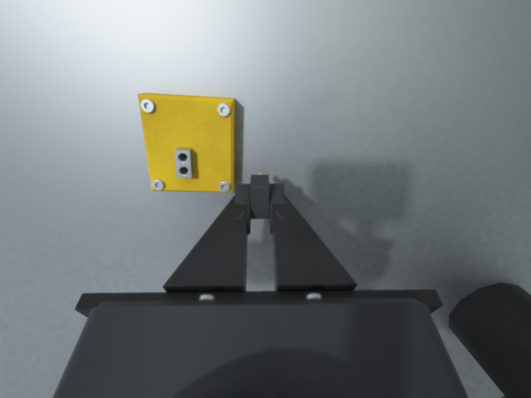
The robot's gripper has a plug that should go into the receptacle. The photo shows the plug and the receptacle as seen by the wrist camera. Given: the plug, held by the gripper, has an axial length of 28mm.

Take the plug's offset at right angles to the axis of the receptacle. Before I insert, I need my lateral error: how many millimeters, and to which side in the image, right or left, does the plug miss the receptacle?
44 mm, right
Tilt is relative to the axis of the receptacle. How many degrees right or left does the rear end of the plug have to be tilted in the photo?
3° right.
